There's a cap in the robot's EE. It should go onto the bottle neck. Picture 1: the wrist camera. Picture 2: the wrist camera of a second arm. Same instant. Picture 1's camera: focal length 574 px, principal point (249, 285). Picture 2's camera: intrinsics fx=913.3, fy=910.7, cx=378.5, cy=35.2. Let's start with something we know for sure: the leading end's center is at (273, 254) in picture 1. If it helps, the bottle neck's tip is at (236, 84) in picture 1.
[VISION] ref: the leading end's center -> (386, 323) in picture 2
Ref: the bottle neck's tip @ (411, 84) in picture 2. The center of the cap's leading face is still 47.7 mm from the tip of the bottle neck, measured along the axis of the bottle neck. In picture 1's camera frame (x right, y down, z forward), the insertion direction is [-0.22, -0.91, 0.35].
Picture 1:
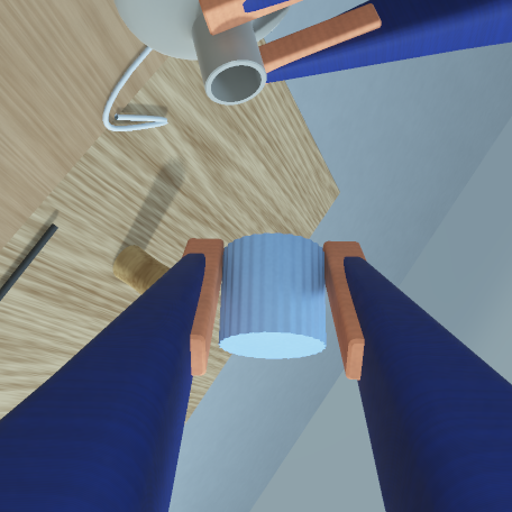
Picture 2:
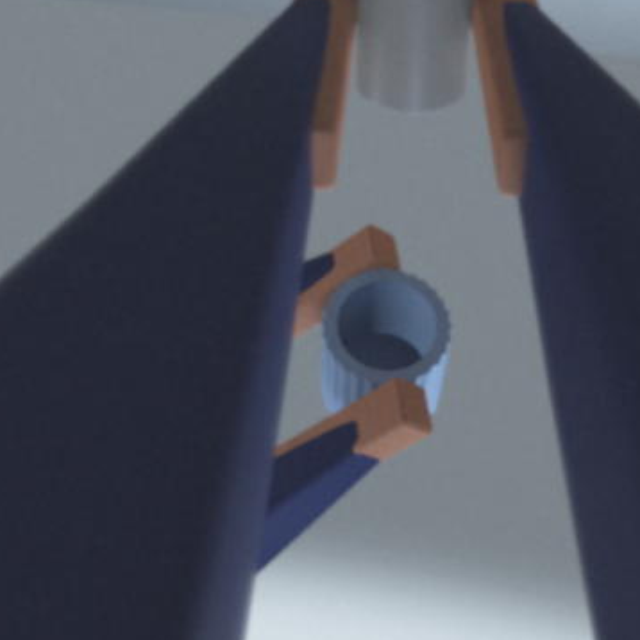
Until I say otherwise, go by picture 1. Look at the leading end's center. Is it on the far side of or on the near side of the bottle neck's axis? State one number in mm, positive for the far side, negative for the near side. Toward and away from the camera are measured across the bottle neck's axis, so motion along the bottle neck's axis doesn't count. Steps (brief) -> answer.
Picture 1: leading end at (273, 254), bottle neck at (236, 84)
Picture 2: leading end at (386, 323), bottle neck at (411, 84)
Let g be the gap along the axis, d the offset away from picture 1's camera, and s the offset to the right in picture 1
s ≈ -1.9 mm
In picture 1 it looks 35.3 mm out along the axis: 0.77 g + 0.64 d + 0.01 s = 35.3
In picture 2 it looks -2.4 mm across the axis (right is positive): 1.0 d + 0.07 s = -2.4
Solving: g = 47.8 mm, d = -2.3 mm
Final answer: -2.3
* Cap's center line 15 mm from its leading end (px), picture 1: (272, 321)
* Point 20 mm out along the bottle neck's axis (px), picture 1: (254, 151)
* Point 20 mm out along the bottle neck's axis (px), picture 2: (406, 198)
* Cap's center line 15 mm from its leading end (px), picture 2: (382, 368)
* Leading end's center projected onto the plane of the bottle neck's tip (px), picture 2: (394, 77)
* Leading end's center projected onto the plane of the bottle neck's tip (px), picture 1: (227, 80)
